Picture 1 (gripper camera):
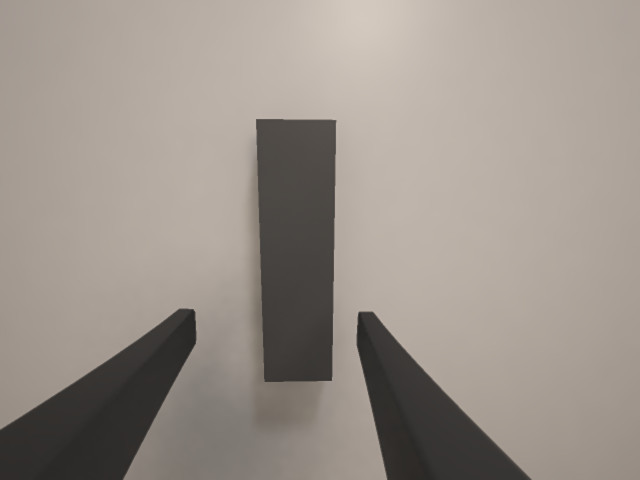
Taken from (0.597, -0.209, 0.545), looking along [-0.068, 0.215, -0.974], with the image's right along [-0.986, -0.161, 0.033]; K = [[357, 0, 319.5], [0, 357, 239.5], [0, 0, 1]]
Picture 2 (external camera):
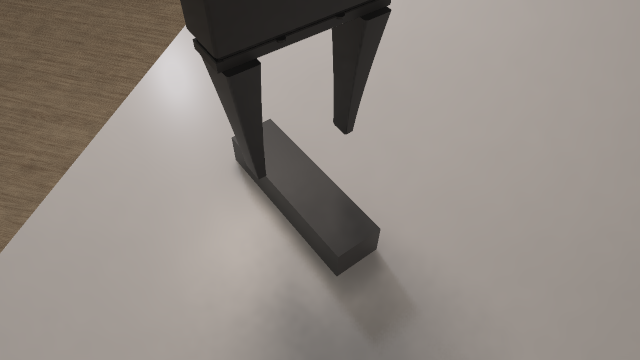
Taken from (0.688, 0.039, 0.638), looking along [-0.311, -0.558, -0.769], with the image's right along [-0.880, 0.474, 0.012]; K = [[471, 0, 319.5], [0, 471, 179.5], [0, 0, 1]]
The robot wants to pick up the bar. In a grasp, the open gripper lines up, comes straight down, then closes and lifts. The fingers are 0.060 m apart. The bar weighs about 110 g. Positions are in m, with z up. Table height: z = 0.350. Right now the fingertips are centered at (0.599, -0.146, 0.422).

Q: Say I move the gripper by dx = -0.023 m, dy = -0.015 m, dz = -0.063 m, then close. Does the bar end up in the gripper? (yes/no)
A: no

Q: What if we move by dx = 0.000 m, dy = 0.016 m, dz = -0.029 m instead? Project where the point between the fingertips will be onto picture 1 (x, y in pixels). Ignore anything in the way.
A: (277, 328)

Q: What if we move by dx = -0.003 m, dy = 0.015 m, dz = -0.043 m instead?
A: (286, 315)

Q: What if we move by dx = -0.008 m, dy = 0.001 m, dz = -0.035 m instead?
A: (299, 296)
